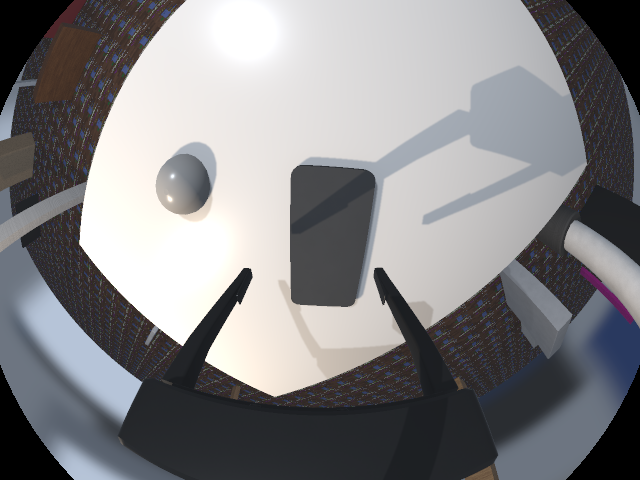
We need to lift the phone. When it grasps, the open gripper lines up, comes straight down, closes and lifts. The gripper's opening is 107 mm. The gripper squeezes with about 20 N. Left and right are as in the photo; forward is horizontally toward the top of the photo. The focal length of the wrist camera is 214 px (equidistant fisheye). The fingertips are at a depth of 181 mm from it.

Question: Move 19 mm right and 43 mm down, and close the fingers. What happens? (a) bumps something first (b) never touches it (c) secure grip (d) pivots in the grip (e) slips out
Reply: c

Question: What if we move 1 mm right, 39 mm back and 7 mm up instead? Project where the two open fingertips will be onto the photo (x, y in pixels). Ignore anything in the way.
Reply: (258, 309) and (370, 310)

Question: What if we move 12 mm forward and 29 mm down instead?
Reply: (258, 245) and (369, 244)

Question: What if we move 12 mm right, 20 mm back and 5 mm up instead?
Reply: (267, 294) and (384, 293)

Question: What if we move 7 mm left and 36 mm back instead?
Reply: (252, 302) and (361, 302)

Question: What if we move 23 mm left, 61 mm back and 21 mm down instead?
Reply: (247, 305) and (341, 307)

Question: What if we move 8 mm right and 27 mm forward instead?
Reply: (255, 245) and (386, 244)

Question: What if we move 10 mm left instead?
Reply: (242, 272) and (363, 272)

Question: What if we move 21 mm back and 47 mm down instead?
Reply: (266, 263) and (362, 263)
